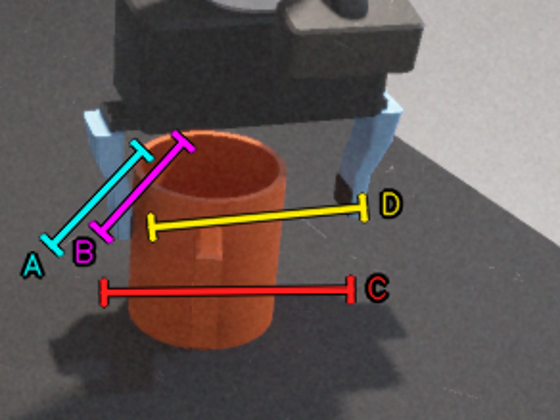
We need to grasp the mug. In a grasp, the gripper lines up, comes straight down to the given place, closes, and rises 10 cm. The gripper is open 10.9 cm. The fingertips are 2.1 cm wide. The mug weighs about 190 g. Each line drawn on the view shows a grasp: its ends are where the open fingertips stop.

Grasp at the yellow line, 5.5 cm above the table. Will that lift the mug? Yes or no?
No
